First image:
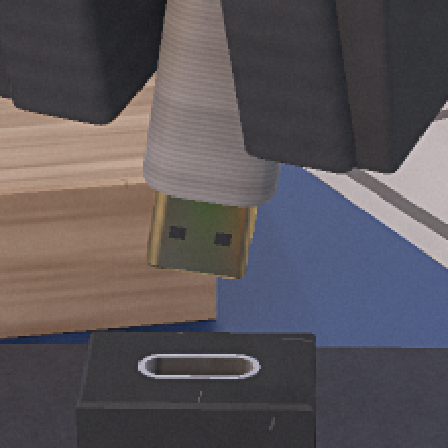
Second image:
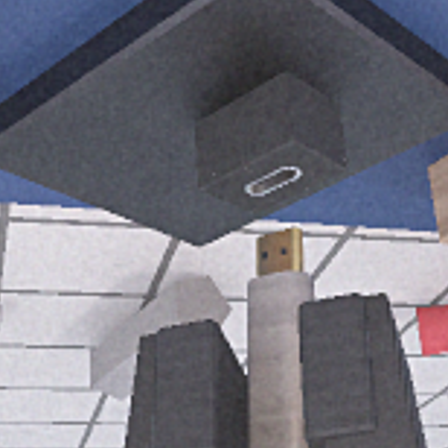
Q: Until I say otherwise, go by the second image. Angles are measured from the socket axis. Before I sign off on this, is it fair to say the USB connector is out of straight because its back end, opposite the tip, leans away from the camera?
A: Yes

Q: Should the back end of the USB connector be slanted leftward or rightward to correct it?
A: It should be slanted rightward.

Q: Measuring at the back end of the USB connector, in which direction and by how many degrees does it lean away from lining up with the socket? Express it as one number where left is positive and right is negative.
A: +4°
